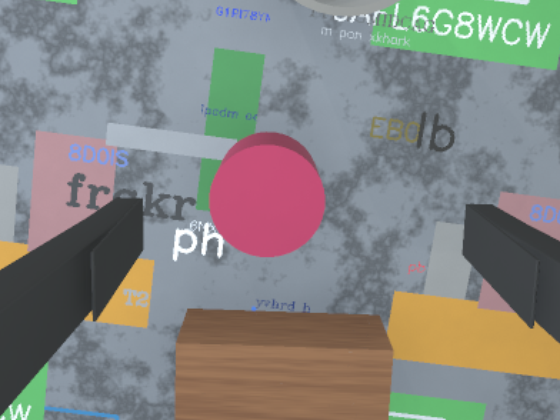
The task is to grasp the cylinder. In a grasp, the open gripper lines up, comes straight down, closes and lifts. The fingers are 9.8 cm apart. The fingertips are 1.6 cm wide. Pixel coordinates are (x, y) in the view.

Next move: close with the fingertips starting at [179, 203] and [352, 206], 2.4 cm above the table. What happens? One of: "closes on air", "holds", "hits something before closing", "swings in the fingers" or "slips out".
holds
